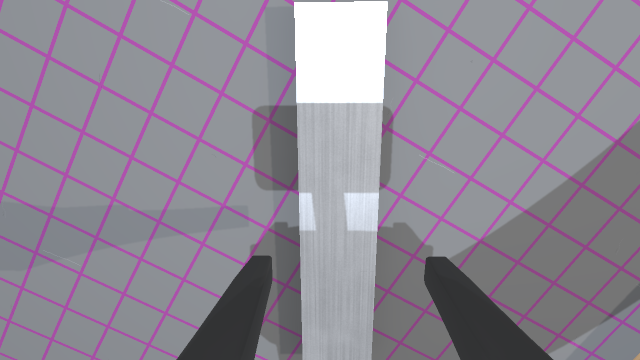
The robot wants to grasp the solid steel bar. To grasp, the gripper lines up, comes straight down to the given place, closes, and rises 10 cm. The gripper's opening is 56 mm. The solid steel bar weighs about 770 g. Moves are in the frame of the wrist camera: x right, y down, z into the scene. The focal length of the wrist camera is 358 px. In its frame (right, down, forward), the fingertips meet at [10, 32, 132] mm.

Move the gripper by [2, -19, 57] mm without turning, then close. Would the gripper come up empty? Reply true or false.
false

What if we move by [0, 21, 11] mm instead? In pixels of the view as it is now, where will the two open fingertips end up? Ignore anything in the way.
[276, 314] and [416, 315]

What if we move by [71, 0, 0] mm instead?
[465, 267] and [618, 268]
